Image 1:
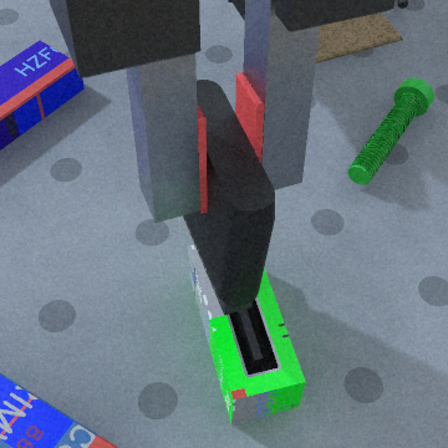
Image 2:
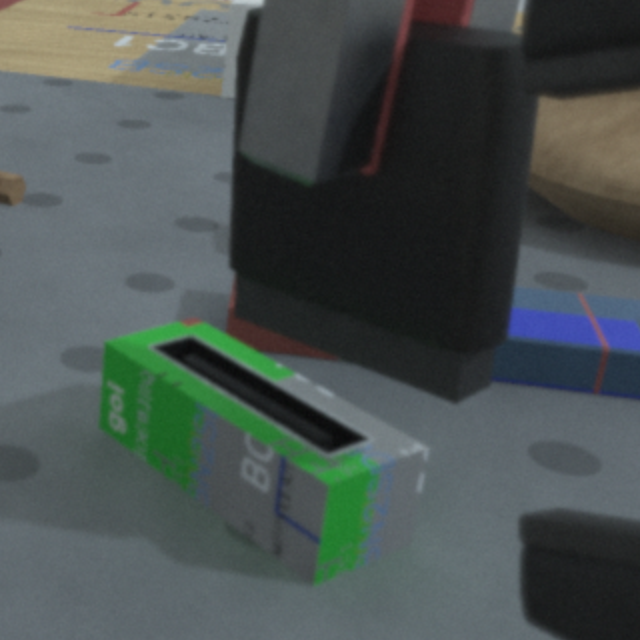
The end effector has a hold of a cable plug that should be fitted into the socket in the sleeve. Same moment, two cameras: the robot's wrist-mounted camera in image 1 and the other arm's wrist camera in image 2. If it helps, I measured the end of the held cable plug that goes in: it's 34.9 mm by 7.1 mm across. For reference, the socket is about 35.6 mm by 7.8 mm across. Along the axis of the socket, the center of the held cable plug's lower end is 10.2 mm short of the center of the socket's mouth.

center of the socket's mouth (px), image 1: [243, 309]
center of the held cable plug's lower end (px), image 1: [213, 253]
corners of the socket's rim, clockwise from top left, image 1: [211, 257], [239, 251], [278, 367], [248, 375]
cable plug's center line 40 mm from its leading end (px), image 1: [224, 150]
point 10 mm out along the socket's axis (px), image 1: [245, 288]
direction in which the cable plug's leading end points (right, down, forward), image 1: [-0.08, 0.59, 0.80]
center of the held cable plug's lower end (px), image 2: [352, 350]
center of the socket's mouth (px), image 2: [253, 390]
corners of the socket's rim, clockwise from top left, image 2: [151, 347], [191, 336], [370, 439], [327, 454]
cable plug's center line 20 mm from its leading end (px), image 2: [364, 206]
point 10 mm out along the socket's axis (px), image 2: [260, 325]
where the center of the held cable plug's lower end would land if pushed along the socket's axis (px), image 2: [342, 417]
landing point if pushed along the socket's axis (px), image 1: [212, 275]
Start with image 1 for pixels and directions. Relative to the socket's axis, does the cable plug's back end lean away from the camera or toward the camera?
toward
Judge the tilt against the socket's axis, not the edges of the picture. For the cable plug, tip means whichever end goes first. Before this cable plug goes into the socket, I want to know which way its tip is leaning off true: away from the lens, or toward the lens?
Away from the lens
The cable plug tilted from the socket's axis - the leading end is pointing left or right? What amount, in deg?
left, 3.0°
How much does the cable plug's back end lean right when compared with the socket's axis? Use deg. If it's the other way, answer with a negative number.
3.0
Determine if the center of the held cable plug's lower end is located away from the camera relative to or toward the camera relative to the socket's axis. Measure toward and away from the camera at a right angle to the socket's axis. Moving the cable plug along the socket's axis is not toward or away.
away
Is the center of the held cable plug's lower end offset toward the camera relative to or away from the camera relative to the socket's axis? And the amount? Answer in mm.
away, 9.8 mm
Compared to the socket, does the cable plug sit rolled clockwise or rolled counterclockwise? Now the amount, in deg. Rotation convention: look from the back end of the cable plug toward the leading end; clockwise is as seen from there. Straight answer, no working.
counterclockwise, 5.8°
